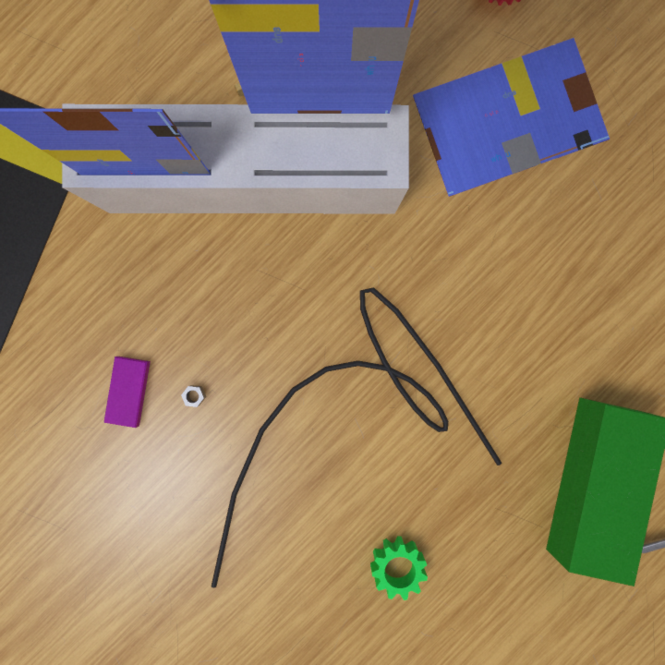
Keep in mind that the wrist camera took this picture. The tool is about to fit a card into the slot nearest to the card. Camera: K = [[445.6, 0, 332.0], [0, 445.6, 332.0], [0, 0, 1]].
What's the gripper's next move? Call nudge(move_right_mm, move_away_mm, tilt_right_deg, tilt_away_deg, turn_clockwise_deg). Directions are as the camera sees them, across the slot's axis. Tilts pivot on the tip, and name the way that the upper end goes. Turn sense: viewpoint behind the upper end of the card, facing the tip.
nudge(0.0, 0.4, 0, 0, 0)
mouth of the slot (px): (320, 124)
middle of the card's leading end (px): (320, 112)
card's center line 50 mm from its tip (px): (315, 23)
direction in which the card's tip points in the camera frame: [0.00, 0.00, 1.00]
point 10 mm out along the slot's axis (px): (320, 112)
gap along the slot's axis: 10.6 mm
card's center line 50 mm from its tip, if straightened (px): (316, 23)
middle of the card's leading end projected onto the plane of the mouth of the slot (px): (320, 125)
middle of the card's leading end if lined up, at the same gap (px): (320, 111)
